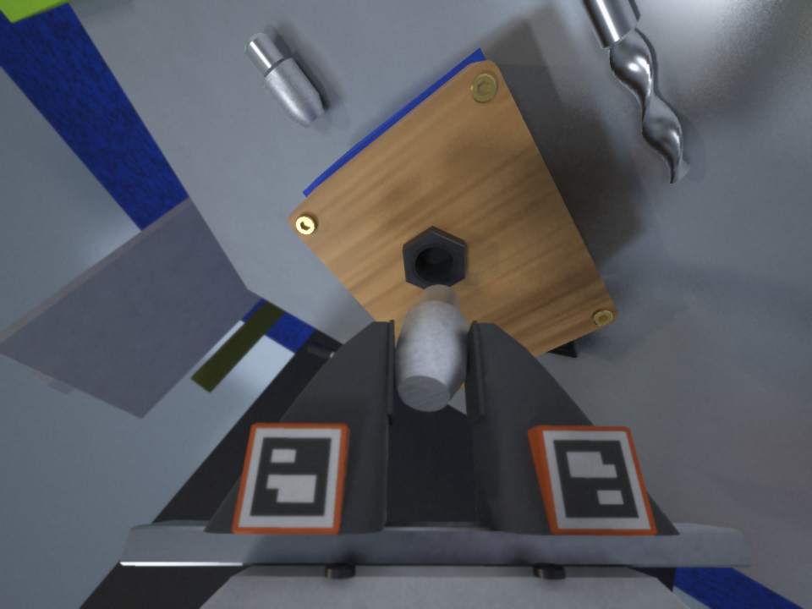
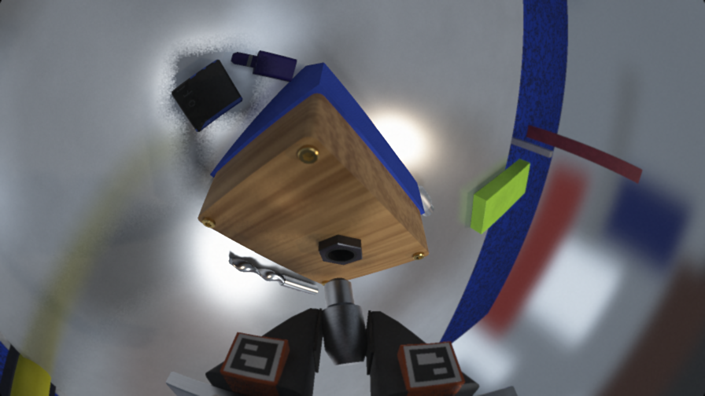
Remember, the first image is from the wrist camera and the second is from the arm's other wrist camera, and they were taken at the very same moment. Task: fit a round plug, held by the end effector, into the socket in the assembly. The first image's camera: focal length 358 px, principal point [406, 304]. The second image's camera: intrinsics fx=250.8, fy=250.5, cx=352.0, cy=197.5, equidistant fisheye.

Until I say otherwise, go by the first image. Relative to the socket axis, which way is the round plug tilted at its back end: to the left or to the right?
left

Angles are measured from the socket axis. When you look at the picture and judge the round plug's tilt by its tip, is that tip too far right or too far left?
The tip is too far right.

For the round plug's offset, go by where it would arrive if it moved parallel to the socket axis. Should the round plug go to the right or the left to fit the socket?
It should go to the left.

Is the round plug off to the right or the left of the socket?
It's off to the right.

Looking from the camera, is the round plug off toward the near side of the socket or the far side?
Far side

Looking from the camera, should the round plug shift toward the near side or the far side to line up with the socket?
Near side

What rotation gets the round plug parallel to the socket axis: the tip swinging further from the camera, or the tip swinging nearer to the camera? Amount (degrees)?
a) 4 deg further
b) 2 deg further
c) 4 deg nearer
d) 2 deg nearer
b

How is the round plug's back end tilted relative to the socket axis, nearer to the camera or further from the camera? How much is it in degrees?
further, 2 deg
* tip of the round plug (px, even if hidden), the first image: [440, 298]
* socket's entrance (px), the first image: [434, 265]
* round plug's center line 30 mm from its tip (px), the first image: [428, 370]
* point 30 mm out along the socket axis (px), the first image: [436, 317]
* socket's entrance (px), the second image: [341, 255]
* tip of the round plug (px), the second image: [337, 281]
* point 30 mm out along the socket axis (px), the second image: [341, 315]
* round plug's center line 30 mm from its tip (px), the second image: [346, 347]
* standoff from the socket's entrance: 15 mm
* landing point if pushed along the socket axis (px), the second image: [337, 252]
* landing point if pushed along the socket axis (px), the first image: [439, 274]

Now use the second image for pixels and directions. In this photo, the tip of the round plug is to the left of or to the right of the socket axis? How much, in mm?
left, 2 mm

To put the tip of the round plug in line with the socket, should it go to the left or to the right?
right
